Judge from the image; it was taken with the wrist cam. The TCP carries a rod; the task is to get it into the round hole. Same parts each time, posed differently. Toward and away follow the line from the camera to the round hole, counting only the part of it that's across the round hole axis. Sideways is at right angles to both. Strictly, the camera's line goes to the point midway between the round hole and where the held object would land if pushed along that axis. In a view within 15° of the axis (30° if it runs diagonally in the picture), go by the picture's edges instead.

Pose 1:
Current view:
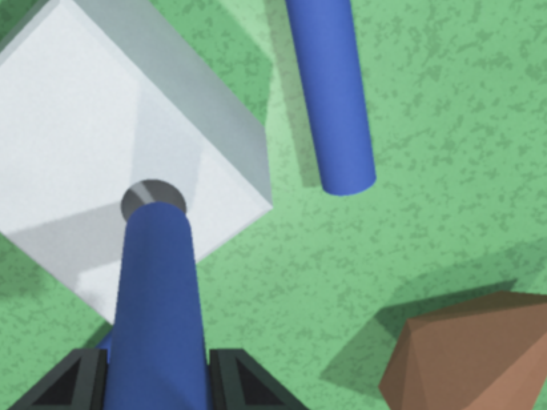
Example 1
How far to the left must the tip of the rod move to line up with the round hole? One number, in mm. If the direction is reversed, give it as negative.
2.0
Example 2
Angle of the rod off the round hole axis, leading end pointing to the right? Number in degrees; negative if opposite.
-3
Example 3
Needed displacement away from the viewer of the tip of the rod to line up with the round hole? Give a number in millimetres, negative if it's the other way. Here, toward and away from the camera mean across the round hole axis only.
-0.7

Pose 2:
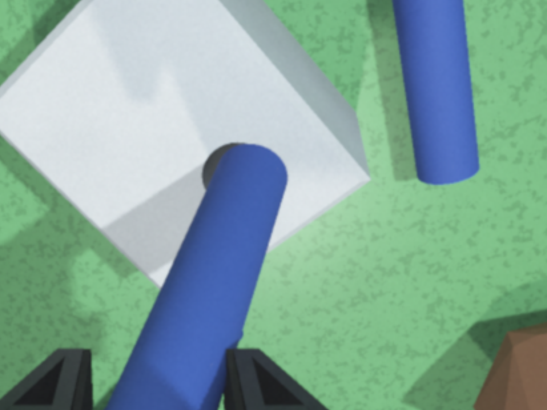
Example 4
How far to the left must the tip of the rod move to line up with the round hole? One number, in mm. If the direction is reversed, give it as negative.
3.1
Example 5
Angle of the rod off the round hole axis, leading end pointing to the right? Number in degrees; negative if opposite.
7
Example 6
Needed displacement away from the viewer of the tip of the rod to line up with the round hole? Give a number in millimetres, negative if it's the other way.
1.6

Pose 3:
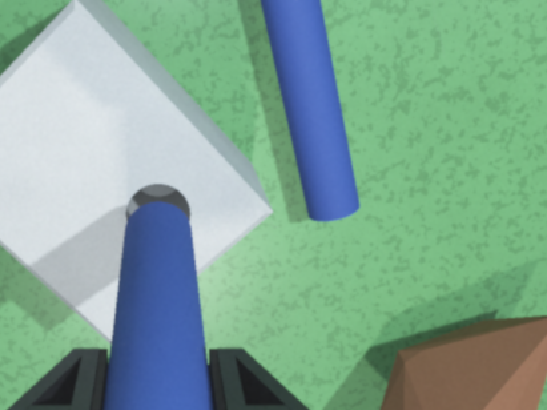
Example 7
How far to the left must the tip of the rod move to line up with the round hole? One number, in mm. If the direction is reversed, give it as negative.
0.0
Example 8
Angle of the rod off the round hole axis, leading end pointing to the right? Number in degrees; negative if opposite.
0
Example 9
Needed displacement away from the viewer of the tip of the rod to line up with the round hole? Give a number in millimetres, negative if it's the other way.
0.0

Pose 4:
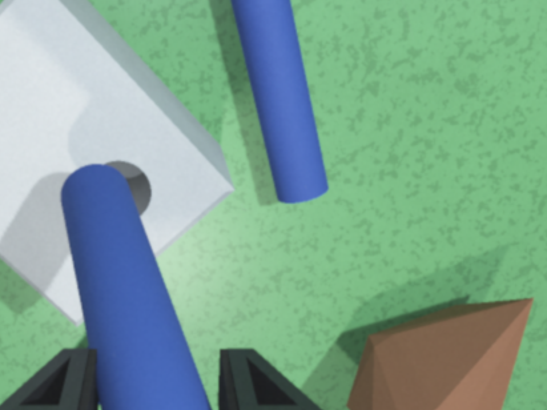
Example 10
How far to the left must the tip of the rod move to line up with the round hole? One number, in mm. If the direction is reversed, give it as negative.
-5.4
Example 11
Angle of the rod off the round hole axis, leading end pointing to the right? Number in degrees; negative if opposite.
-13
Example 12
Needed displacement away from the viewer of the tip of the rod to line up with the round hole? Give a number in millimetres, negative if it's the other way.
3.4

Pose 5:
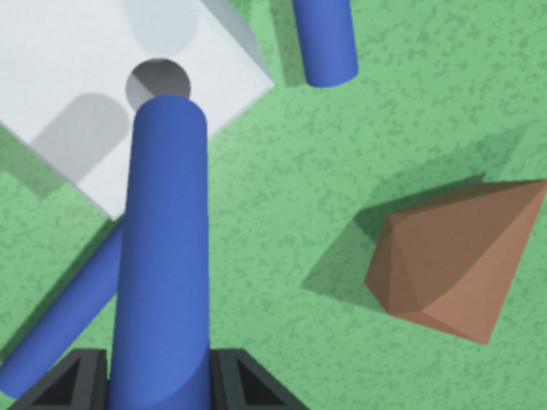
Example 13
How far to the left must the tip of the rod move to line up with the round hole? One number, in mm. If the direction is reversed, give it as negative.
1.8
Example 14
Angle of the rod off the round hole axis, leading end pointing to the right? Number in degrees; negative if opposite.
5
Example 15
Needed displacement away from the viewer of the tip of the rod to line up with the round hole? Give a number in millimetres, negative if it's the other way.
3.8

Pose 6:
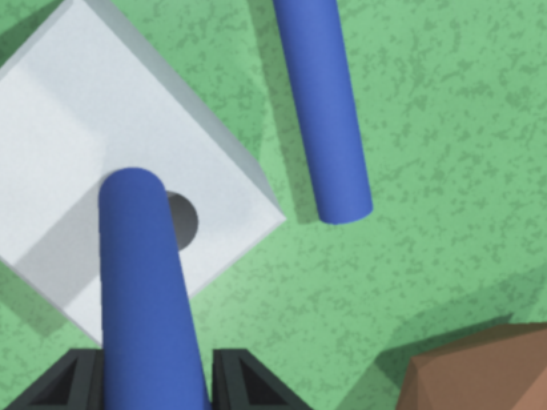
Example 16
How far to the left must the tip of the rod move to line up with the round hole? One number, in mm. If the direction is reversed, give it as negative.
-7.3
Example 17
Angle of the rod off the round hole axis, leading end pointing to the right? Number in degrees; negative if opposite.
-4
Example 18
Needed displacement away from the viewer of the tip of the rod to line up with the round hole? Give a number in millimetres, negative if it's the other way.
6.9

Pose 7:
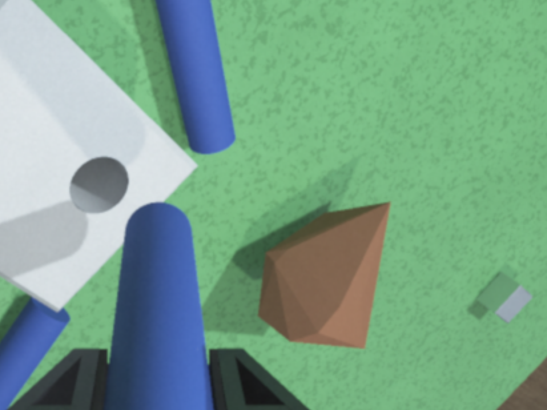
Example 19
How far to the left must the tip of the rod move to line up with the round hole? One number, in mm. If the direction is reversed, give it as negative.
4.0
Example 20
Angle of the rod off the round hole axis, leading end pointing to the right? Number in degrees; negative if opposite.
13
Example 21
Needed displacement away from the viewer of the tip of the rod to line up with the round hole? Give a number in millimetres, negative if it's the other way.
-3.6

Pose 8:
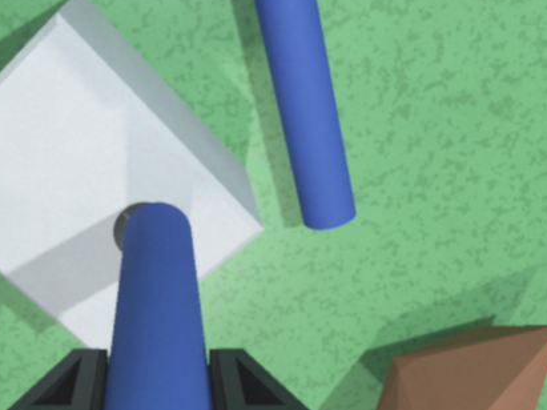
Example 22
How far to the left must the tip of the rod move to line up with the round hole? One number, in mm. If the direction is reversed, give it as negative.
2.9
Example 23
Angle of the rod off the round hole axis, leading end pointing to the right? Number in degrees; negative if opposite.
0
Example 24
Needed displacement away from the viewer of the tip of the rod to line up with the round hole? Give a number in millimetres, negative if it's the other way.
3.1
